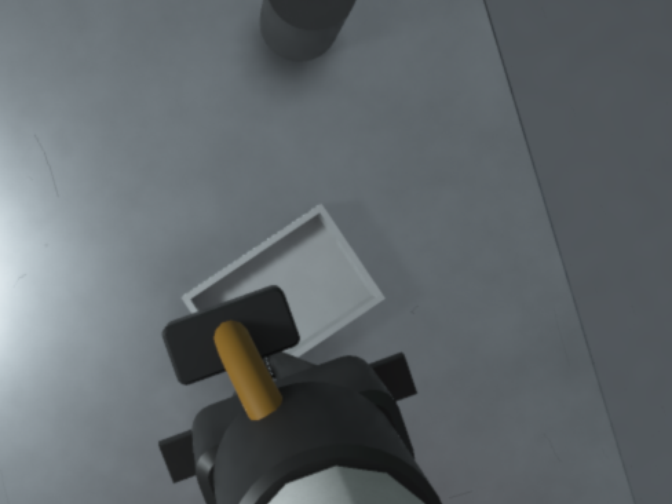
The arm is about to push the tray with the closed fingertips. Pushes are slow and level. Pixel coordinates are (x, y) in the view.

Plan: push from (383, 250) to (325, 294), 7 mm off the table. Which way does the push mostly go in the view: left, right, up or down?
left

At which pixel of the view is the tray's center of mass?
(281, 296)

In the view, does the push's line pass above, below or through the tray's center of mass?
Below it

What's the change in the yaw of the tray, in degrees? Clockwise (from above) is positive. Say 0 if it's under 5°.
15
